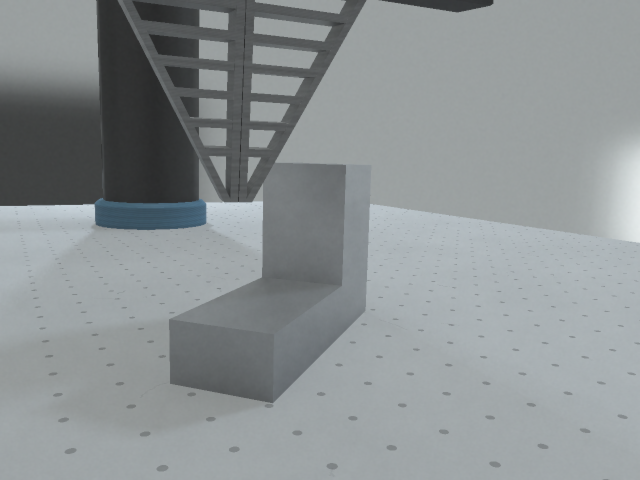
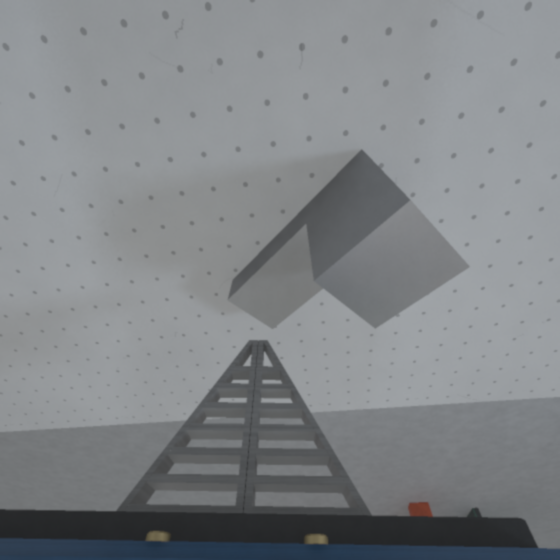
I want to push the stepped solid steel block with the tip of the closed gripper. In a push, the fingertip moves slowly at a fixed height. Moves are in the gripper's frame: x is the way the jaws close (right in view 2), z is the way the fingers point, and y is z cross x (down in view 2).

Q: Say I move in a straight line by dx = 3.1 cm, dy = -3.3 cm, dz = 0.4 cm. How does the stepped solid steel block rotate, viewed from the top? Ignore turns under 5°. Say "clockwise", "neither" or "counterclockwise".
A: neither
